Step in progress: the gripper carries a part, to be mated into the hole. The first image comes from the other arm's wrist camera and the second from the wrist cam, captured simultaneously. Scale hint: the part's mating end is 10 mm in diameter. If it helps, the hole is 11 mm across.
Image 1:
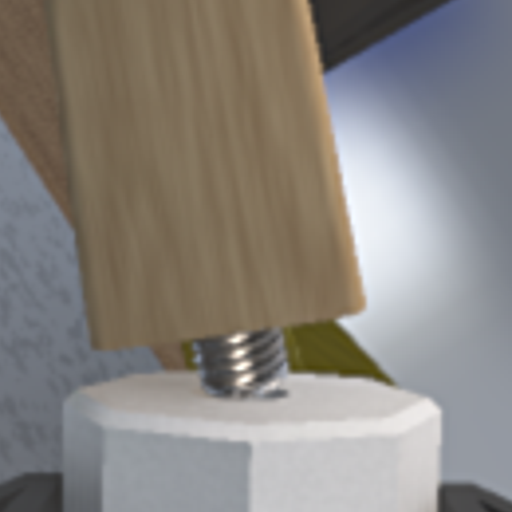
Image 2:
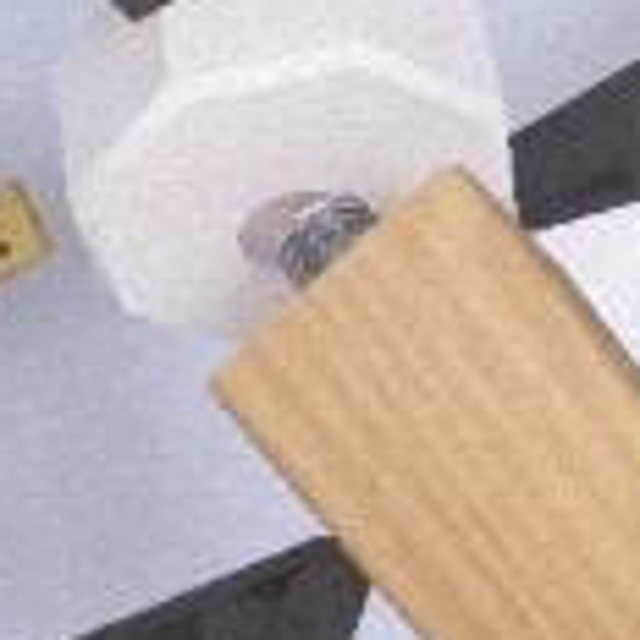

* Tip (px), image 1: (244,379)
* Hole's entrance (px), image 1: (240,392)
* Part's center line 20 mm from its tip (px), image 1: (215,209)
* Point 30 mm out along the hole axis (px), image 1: (247,121)
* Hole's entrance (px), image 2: (298,231)
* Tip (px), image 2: (321,233)
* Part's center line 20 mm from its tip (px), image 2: (445,388)
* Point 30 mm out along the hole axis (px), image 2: (357,513)
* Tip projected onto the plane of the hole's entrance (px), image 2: (318,217)
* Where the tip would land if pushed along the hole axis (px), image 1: (244,395)
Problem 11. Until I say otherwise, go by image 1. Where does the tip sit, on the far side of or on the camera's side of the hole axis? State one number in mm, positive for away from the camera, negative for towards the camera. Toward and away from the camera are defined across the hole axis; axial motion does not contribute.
-2.3
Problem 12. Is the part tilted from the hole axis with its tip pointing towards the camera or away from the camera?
Away
